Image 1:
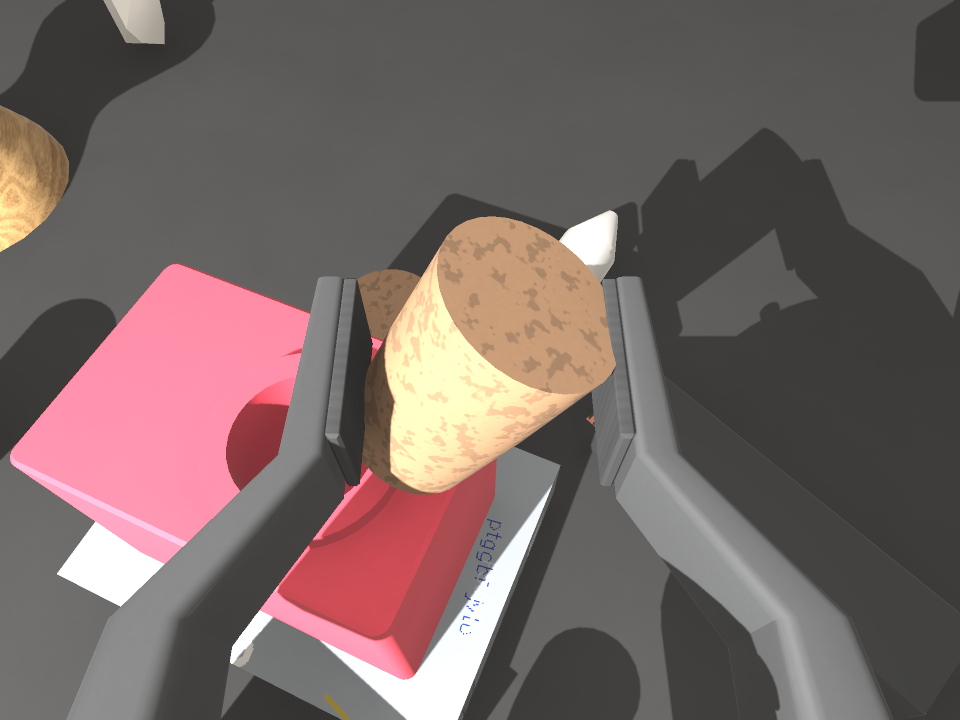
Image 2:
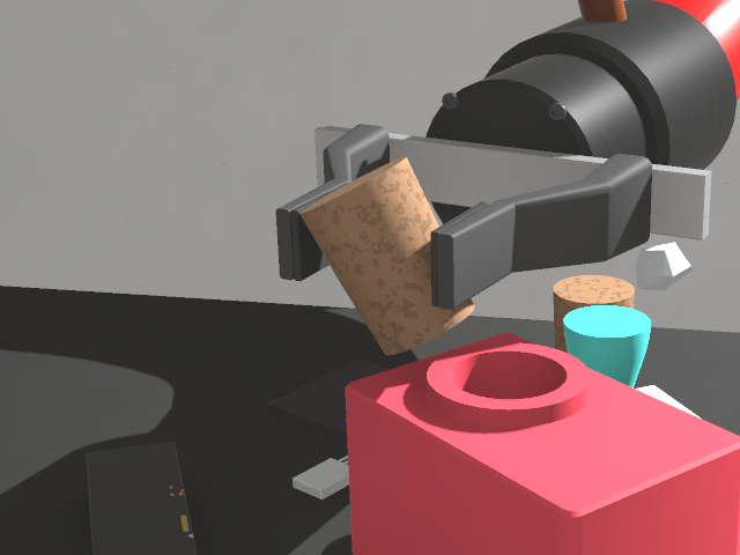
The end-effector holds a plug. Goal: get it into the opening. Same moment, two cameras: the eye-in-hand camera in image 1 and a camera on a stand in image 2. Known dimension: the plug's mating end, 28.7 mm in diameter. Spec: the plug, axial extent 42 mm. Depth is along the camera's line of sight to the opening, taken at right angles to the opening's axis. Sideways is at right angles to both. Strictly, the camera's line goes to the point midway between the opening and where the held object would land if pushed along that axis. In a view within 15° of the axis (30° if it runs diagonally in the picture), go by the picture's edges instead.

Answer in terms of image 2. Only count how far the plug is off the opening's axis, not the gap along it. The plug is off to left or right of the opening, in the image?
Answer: Left
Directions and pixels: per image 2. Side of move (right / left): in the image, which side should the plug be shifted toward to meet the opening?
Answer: Right
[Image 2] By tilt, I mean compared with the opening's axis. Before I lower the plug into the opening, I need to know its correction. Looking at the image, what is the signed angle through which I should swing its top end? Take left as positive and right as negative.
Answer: -26.6°
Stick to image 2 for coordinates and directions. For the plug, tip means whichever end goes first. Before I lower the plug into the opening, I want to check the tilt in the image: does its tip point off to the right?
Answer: Yes
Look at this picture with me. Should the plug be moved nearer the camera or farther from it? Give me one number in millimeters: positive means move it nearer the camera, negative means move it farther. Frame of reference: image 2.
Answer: +11 mm
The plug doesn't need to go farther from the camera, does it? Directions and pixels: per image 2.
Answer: No, it doesn't.
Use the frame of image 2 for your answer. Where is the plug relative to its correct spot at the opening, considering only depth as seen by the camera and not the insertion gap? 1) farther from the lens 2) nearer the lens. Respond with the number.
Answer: 1
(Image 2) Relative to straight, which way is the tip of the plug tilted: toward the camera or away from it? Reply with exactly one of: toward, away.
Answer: toward
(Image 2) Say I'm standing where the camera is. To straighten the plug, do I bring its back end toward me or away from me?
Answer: Toward
